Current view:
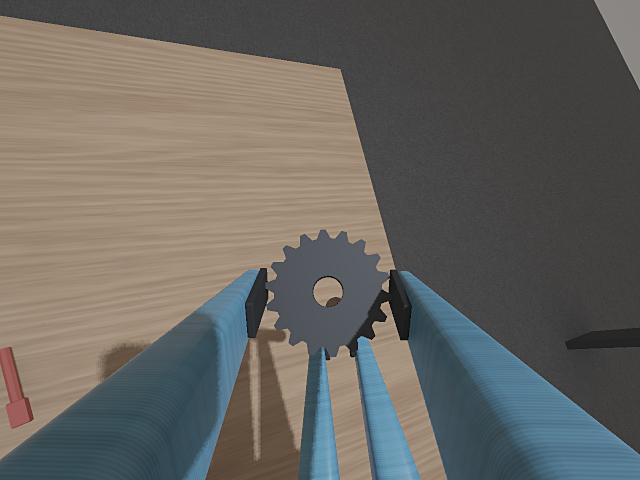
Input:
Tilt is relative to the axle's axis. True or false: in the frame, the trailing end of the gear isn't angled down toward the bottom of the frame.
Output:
False

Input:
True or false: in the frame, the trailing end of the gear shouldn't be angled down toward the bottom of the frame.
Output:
True

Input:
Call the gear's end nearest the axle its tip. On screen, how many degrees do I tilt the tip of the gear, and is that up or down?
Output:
9°, down

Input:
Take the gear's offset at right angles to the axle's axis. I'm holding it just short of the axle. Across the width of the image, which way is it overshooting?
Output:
To the left.
